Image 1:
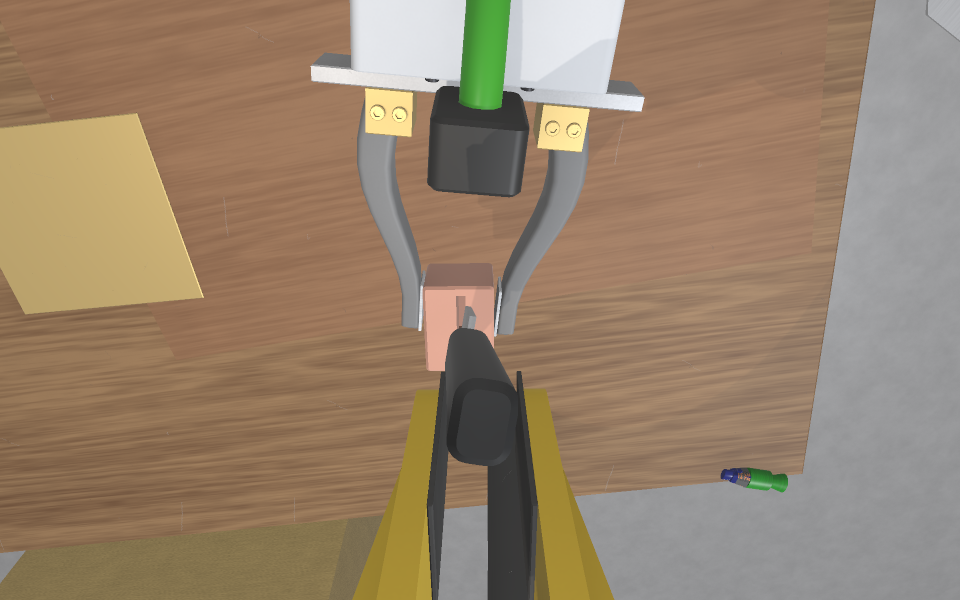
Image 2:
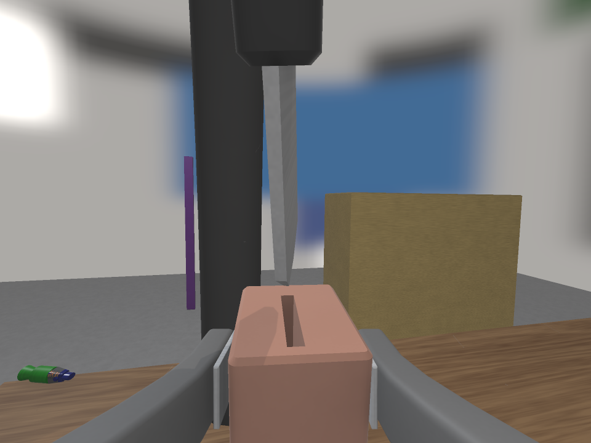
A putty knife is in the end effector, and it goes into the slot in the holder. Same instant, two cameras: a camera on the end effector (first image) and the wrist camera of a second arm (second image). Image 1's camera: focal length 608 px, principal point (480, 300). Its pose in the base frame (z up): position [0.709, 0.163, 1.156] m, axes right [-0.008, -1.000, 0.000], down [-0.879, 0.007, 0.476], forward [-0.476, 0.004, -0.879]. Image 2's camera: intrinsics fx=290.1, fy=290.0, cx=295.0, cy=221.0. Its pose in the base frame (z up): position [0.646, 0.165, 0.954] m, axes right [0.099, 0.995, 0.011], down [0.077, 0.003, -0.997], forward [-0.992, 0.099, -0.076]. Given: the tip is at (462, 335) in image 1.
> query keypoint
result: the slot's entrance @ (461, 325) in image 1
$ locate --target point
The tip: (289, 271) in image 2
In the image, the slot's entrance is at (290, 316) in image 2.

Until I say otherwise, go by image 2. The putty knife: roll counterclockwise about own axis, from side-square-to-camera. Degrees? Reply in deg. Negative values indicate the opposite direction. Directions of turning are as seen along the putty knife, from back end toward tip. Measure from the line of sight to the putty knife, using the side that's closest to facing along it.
-7
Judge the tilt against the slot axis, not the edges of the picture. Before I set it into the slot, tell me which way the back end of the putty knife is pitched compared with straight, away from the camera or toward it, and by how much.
Toward the camera by 20°
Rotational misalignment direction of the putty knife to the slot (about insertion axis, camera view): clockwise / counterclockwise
clockwise
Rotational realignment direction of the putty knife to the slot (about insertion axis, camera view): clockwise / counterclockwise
counterclockwise
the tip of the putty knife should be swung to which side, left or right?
left
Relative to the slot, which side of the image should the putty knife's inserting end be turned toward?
Left
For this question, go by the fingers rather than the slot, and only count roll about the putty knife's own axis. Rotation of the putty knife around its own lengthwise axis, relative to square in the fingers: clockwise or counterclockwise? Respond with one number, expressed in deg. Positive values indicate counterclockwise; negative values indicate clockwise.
-10
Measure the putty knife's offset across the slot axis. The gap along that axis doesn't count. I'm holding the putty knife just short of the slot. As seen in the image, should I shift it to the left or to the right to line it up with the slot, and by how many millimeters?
To the right, 0.6 mm
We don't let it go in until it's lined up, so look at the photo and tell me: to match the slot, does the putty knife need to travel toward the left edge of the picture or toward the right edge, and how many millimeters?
Toward the right edge, 0.6 mm
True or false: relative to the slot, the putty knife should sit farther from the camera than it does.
True
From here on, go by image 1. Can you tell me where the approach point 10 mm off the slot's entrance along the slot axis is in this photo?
(460, 335)
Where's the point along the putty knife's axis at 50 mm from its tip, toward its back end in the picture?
(467, 355)
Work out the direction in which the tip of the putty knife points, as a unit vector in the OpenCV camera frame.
[-0.06, -0.08, 0.99]
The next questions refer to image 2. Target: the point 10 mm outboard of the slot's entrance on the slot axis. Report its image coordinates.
(291, 281)
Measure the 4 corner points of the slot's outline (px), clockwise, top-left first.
(280, 295), (293, 295), (305, 346), (286, 347)
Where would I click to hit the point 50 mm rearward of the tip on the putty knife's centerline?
(281, 44)
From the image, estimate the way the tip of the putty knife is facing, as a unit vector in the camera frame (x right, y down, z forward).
[0.02, 0.88, 0.48]
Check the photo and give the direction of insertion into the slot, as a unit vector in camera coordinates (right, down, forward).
[-0.01, 0.99, 0.15]
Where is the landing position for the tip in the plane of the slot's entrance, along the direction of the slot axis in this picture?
(288, 319)
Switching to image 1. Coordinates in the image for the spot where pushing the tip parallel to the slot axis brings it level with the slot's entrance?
(462, 321)
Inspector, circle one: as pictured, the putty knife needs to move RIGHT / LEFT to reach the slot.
Left
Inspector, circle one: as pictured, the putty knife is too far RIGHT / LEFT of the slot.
Right
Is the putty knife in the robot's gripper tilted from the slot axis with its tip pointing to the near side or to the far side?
far side
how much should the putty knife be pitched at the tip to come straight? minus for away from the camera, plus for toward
+20°
